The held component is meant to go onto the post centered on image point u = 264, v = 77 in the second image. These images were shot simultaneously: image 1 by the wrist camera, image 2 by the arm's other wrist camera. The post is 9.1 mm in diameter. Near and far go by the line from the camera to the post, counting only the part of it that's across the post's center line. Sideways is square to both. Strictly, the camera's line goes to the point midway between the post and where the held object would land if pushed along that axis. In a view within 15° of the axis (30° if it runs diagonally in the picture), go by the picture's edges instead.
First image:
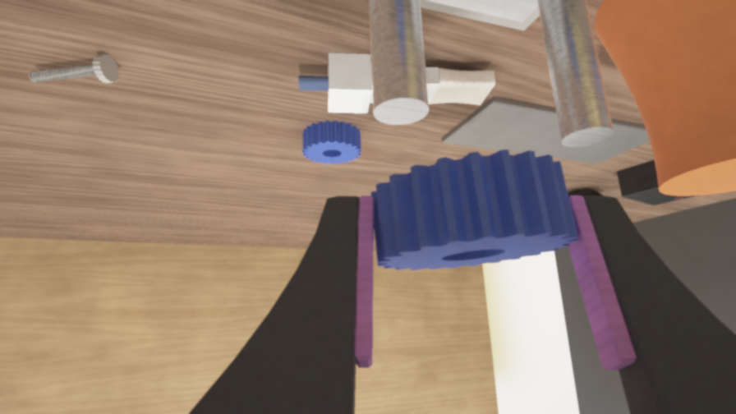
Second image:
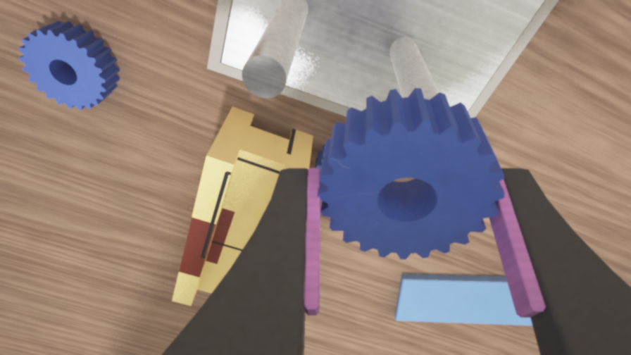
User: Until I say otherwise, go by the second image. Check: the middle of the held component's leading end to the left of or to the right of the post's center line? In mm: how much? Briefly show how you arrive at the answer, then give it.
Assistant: Leading end at [402, 161], post at [264, 77]
Gap along the axis ≈ 12.6 mm
Pushed straight on, it lands at [394, 127]
Its miss has a component of 133.2 px to the right
Scale that way ≈ 4.78 px/mm
Offset = 133.2 / 4.78 = 27.9 mm
So: 27.9 mm right
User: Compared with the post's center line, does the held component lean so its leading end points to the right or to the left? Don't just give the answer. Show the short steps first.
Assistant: Leading end at [402, 161]
10 mm back along its center line: [406, 196]
If it were straight, that would be at [409, 196]
The difference has a component of 3.3 px to the left
At about 6.03 px/mm, that's 3.3 / 6.03 = 0.5 mm
Its tail end leans asin(0.5 / 10) = 3° that way, so its leading end points to the right
So: Right
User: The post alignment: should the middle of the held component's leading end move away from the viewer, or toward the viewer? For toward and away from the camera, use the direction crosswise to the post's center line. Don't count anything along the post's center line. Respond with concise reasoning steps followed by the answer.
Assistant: The second image: leading end at [402, 161], post at [264, 77]
The first image: leading end at [462, 187], post at [586, 137]
Let g be the gap along the axis, d the offset away from the second image's camera, and s the offset to the right in the second image
s ≈ 27.9 mm
In the second image it looks 2.7 mm out along the axis: 0.43 g + 0.82 d - 0.39 s = 2.7
In the first image it looks 3.6 mm out along the axis: 0.93 g - 0.31 d - 0.19 s = 3.6
Solving: g = 12.8 mm, d = 9.8 mm
So: Toward
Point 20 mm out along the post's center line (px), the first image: [606, 239]
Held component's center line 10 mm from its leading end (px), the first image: [471, 248]
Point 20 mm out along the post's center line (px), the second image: [242, 128]
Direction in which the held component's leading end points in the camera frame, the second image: [0.12, -0.62, 0.78]
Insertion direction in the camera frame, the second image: [0.06, -0.62, 0.78]
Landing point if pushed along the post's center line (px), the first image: [455, 116]
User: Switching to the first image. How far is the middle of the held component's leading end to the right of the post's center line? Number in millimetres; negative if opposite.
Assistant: -21.4
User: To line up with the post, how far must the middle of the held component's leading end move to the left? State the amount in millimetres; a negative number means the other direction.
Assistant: -21.4
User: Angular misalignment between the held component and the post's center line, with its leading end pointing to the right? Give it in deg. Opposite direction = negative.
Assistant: -3
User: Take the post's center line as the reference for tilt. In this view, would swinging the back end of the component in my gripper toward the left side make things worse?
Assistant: No
